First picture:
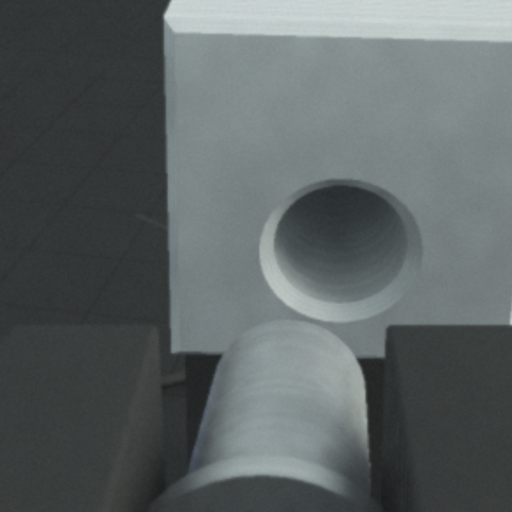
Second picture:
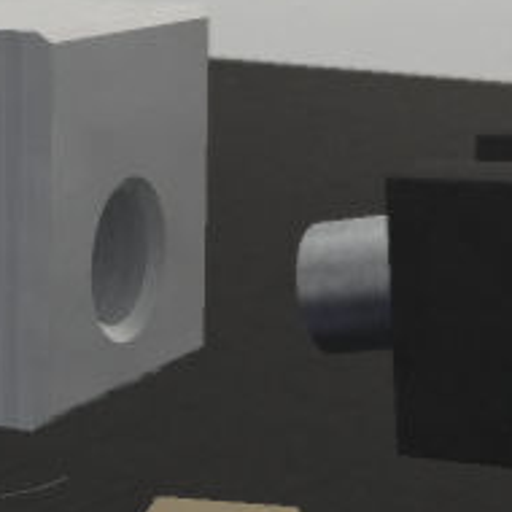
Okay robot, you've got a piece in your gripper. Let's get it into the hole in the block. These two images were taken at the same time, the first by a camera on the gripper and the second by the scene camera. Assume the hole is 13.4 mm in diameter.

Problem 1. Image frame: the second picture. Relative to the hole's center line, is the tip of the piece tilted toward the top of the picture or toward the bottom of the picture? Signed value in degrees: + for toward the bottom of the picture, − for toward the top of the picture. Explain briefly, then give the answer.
Tip at (326, 288)
10 mm back along its center line: (427, 277)
If it were straight, that would be at (430, 300)
The difference has a component of 22.2 px toward the top of the picture
At about 11.32 px/mm, that's 22.2 / 11.32 = 2.0 mm
Its back end leans asin(2.0 / 10) = 12° that way, so its tip points toward the bottom of the picture
So: 12
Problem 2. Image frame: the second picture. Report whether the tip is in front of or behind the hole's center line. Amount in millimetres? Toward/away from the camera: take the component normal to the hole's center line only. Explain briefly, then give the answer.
The second picture: tip at (326, 288), hole at (129, 259)
The first picture: tip at (288, 392), hole at (340, 252)
Let g be the gap along the axis, d the offset away from the second picture's camera, and s the offset downward in the second picture
s ≈ 0.8 mm
In the second picture it looks 18.0 mm out along the axis: 0.9 g + 0.44 d = 18.0
In the first picture it looks -4.7 mm across the axis (right is positive): 0.95 d - 0.3 s = -4.7
Solving: g = 22.3 mm, d = -4.7 mm
So: in front, 4.7 mm
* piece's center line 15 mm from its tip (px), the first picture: (277, 498)
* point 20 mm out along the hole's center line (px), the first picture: (348, 378)
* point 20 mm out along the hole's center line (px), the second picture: (321, 279)
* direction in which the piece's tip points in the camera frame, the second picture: [-0.86, 0.15, 0.48]
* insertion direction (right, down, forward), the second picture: [-0.89, -0.05, 0.44]
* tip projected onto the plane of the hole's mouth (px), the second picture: (107, 264)
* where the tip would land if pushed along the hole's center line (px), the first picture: (293, 249)
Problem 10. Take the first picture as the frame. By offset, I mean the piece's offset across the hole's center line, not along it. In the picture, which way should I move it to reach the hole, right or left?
right
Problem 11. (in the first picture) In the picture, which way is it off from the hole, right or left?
left
